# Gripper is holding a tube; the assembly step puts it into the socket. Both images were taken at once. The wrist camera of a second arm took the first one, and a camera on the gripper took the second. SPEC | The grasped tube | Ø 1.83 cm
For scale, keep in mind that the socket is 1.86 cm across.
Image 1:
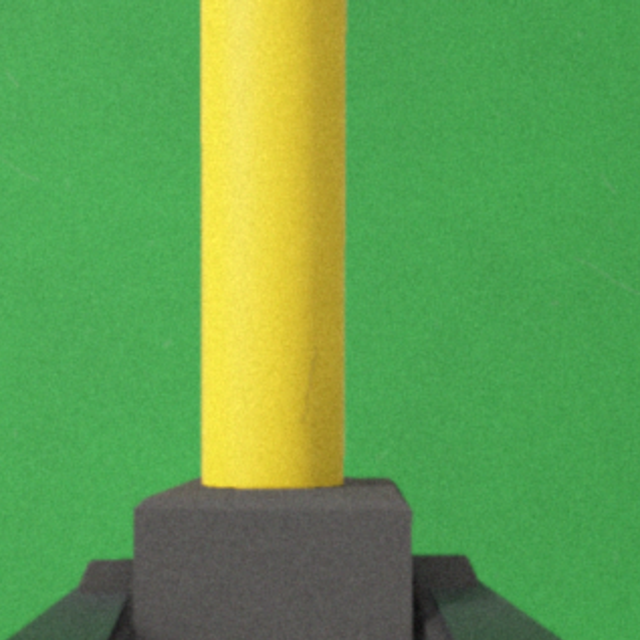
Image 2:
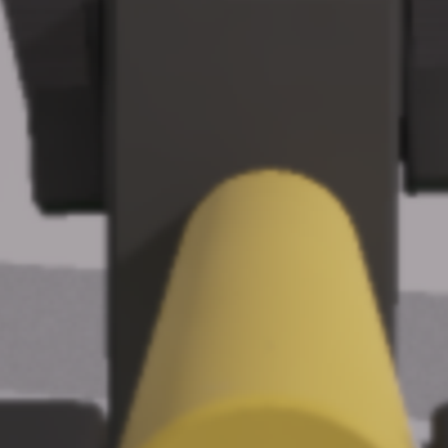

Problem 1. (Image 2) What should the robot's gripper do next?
It's lined up and straight, so slide it straight in.
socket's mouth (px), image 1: (273, 484)
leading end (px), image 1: (273, 483)
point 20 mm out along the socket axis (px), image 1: (273, 330)
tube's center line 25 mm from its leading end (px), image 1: (273, 289)
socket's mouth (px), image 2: (269, 259)
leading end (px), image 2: (269, 259)
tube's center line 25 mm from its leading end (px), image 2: (269, 290)
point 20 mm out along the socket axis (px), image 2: (269, 283)
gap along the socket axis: 0.1 mm
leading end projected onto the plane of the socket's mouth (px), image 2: (269, 259)
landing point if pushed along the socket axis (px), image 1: (273, 484)
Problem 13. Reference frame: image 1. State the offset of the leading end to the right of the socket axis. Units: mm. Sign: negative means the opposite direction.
0.0
